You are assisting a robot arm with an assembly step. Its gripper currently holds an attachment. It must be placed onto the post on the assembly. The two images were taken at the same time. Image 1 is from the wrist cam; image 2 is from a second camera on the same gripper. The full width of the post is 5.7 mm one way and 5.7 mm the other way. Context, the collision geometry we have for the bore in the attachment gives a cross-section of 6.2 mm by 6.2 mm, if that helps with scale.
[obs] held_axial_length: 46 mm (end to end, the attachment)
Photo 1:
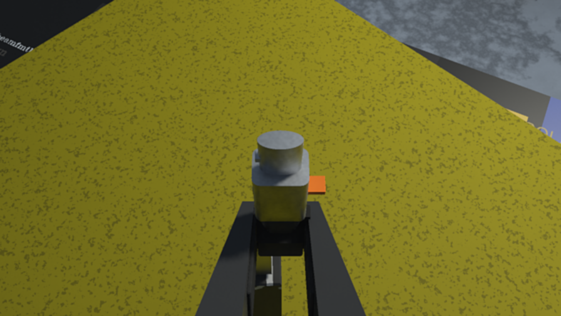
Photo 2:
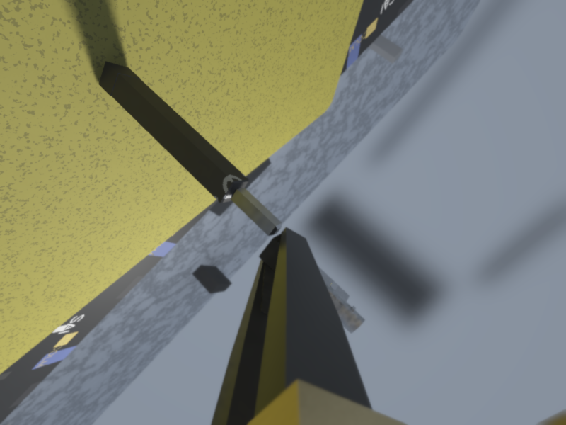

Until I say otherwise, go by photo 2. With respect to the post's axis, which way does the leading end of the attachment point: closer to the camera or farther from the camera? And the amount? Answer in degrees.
0.0 deg

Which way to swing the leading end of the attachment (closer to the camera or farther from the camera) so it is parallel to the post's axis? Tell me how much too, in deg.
0.0 deg

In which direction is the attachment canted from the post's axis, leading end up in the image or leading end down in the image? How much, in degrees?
0.0 deg

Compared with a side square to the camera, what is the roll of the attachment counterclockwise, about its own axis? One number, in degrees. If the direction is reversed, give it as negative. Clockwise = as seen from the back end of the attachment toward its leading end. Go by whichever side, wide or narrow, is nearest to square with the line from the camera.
29.8

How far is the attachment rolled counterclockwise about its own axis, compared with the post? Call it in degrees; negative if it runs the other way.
-1.6

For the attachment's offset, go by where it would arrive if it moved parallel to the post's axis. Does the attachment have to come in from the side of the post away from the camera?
Yes

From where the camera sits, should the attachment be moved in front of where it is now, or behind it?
in front
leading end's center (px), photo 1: [280, 235]
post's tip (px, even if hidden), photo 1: [259, 236]
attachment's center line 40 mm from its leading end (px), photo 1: [280, 155]
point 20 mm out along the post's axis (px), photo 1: [256, 203]
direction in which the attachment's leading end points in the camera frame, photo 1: [0.00, 0.51, 0.86]
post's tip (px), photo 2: [277, 231]
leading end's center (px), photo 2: [272, 243]
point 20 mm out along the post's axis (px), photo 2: [313, 266]
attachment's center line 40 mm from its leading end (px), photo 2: [346, 315]
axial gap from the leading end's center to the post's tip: 1 mm
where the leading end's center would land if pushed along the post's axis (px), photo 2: [269, 241]
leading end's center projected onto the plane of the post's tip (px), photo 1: [280, 237]

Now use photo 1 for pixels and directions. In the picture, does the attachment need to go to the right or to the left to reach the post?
It needs to go to the left.

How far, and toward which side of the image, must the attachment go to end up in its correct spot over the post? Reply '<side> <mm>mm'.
left 5mm

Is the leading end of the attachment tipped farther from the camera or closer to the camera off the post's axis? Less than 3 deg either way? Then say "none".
none

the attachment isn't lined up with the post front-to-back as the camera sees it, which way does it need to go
back, away from the camera
